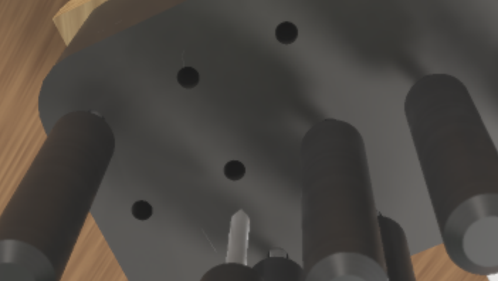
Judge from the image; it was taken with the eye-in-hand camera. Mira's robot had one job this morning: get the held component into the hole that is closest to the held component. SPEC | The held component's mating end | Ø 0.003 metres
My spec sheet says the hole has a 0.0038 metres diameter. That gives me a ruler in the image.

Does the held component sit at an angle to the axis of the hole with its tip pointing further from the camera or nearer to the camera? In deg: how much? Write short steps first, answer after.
If it were straight, the held component would be seen about 22° from end-on
It's seen about 22° from end-on
Its rear end leans 22 - 22 = 0°
Answer: 0°
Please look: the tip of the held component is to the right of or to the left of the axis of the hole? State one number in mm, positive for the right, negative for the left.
+1.9
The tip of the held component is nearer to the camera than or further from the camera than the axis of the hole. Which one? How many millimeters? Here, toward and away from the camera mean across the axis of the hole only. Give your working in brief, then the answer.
Tip at x=241, y=210, hole at x=234, y=170
Gap along the axis ≈ 6.8 mm
Pushed straight in, it lands at x=242, y=195
Its miss has a component of 24.3 px further from the camera
Scale that way ≈ 5.49 px/mm
Offset = 24.3 / 5.49 = 4.4 mm
Answer: 4.4 mm further
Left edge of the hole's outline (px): x=223, y=169
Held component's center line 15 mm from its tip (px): x=237, y=246
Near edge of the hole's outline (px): x=235, y=160
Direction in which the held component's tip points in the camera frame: [0.03, -0.42, 0.91]
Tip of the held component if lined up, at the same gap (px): x=232, y=184
